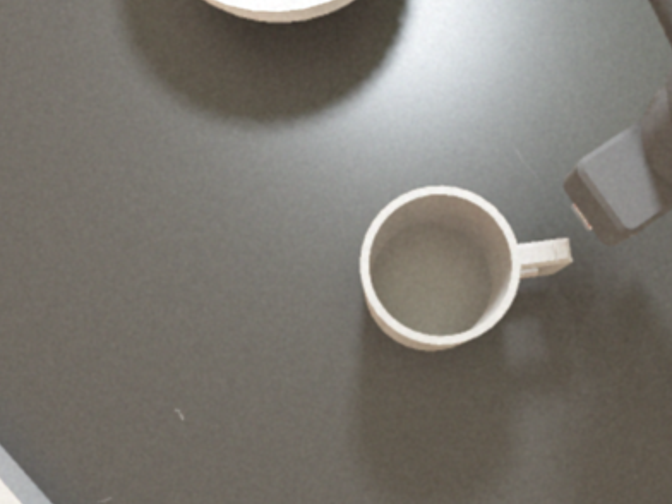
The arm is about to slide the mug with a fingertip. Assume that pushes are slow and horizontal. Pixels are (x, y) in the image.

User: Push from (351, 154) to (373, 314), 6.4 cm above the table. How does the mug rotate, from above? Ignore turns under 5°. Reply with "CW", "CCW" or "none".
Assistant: CCW
